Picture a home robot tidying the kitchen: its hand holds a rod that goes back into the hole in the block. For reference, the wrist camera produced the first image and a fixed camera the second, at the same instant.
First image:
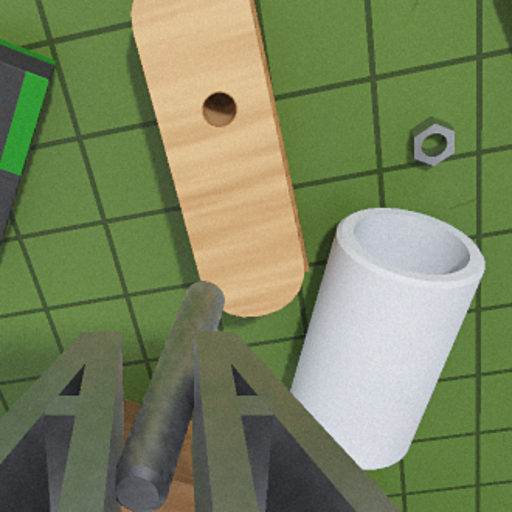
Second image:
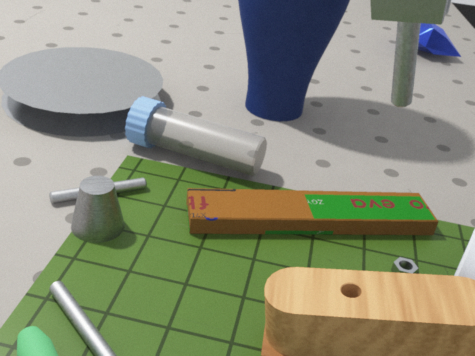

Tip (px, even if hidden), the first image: (205, 297)
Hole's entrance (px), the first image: (219, 110)
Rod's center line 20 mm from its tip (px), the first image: (182, 363)
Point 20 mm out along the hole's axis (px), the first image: (216, 133)
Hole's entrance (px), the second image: (351, 290)
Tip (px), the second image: (401, 103)
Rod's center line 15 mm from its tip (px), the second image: (405, 55)
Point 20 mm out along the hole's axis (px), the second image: (354, 246)
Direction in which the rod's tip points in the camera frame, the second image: [0.09, 0.79, 0.60]
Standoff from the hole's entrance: 75 mm
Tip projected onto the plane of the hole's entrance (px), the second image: (379, 296)
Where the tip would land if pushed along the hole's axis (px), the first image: (219, 156)
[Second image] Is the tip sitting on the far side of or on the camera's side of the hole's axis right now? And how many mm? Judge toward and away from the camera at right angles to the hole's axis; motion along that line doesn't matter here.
1 mm to the camera's side
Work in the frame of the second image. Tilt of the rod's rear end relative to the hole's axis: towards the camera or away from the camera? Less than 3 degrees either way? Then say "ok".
Towards
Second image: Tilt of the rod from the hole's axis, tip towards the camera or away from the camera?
Away
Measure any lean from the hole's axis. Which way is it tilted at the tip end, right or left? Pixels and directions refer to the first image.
right
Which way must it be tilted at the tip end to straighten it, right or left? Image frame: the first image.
left
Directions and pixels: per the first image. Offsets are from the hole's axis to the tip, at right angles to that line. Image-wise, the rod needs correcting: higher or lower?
Higher
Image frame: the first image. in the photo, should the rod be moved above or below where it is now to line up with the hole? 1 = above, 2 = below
1
